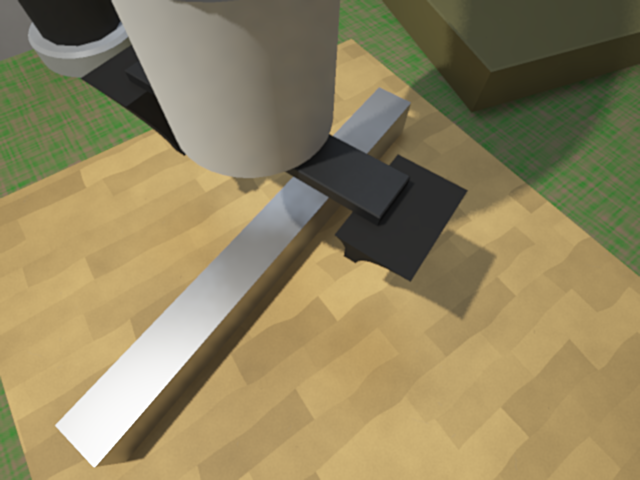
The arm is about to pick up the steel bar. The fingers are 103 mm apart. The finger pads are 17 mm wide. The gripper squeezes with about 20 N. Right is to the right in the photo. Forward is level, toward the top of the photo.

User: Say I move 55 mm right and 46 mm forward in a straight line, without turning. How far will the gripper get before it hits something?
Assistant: All the way
